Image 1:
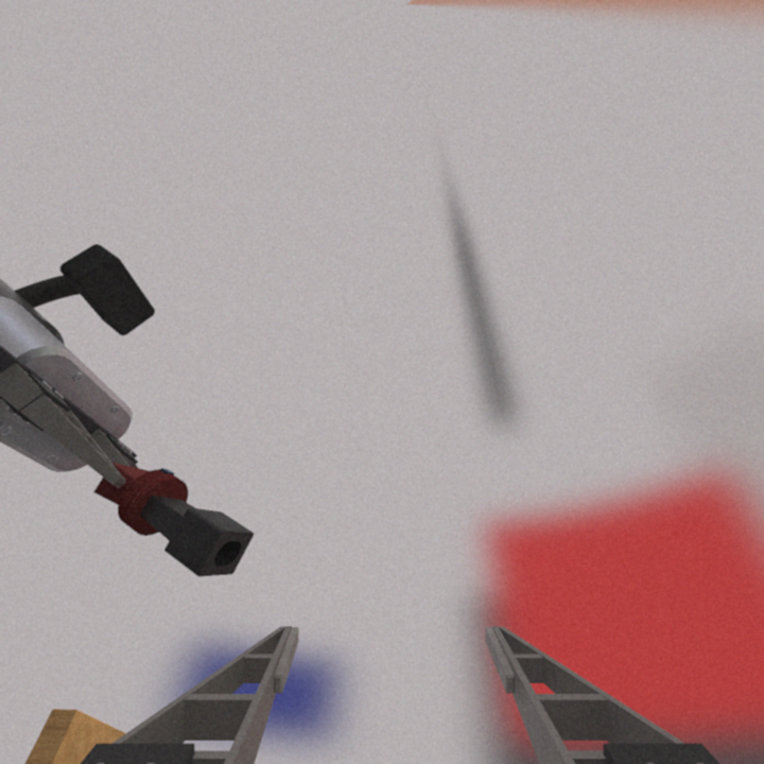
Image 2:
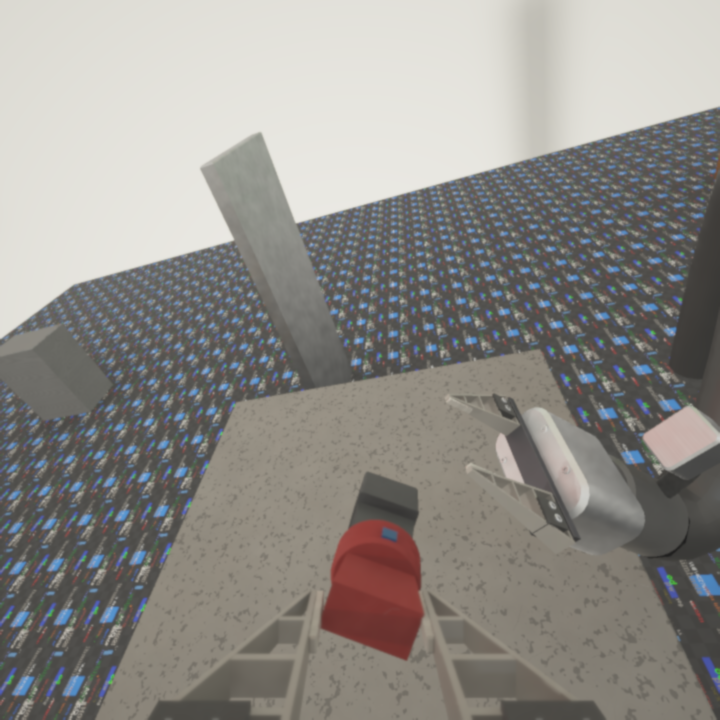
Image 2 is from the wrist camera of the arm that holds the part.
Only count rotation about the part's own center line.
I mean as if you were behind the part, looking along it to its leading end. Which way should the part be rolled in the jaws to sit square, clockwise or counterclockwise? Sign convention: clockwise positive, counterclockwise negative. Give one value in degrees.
-17
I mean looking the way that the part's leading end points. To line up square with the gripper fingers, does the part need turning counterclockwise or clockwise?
counterclockwise
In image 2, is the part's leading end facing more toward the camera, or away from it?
away
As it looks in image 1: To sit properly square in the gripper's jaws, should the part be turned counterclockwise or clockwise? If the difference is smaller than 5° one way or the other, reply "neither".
clockwise
